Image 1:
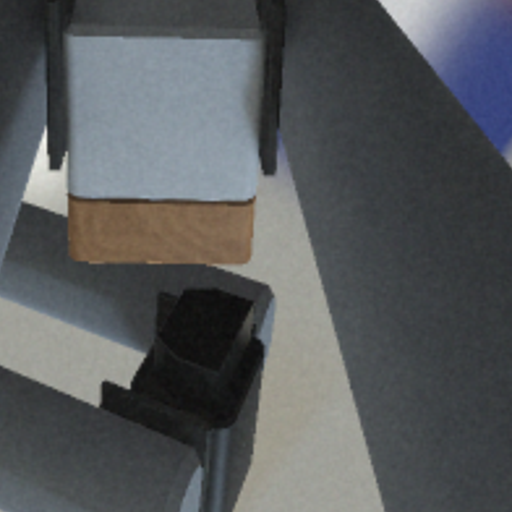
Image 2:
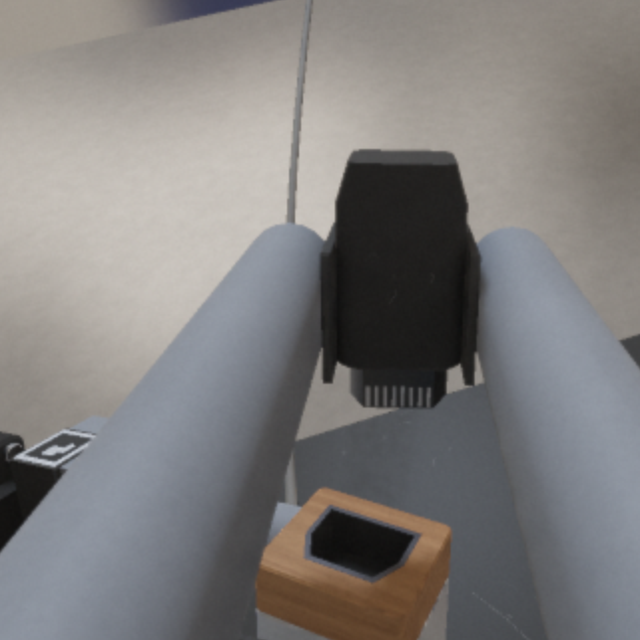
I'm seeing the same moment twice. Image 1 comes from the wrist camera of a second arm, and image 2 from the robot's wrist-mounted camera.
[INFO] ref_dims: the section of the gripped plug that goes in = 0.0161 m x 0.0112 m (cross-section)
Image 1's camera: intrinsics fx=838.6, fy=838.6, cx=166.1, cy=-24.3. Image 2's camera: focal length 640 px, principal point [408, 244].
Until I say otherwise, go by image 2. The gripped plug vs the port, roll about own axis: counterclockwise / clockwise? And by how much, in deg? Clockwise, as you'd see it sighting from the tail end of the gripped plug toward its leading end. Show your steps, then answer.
Across its leading end, its midline runs from [350, 390] to [446, 392]
Matched to the port, that would run from [355, 381] to [443, 402]
So it's rolled about 23° counterclockwise
Final answer: 23° counterclockwise
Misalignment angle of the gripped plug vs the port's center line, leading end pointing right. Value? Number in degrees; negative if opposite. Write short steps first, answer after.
Leading end at [398, 391]
30 mm back along its center line: [401, 219]
If it were straight, that would be at [403, 218]
The difference has a component of 2.3 px left
At about 6.41 px/mm, that's 2.3 / 6.41 = 0.4 mm
Its tail end leans asin(0.4 / 30) = 1° that way, so its leading end points right
Final answer: +1
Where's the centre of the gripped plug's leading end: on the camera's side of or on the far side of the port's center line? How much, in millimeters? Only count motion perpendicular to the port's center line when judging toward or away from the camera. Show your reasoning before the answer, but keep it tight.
Image 2: leading end at [398, 391], port at [357, 543]
Image 1: leading end at [203, 323], port at [161, 195]
Let g be the gap along the axis, d the offset away from image 2's camera, and s the offset to the right in image 2
s ≈ 6.4 mm
In image 2 it looks 23.1 mm out along the axis: 0.76 g + 0.64 d - 0.02 s = 23.1
In image 1 it looks 6.9 mm across the axis (right is positive): 0.91 d + 0.42 s = 6.9
Solving: g = 26.7 mm, d = 4.6 mm
Final answer: 4.6 mm to the far side
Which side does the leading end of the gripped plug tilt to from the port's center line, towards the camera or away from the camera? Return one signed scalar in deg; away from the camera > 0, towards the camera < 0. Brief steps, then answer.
If it were straight, the gripped plug would be seen about 62° from end-on
It's seen about 61° from end-on
Its tail end leans 62 - 61 = 1° towards the camera, so its leading end points away from the camera
Final answer: +1
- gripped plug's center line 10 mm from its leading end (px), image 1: [199, 371]
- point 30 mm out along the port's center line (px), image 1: [157, 359]
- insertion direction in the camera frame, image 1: [0.02, -0.92, -0.38]
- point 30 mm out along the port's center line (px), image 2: [359, 385]
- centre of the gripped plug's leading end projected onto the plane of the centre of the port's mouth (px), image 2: [394, 525]
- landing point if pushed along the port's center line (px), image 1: [210, 179]
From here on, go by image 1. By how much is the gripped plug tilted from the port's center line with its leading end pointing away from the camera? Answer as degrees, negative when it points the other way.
0
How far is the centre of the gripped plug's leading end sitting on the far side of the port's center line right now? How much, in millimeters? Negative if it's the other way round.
+4.1
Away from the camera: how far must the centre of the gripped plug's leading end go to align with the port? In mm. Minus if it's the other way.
-4.1
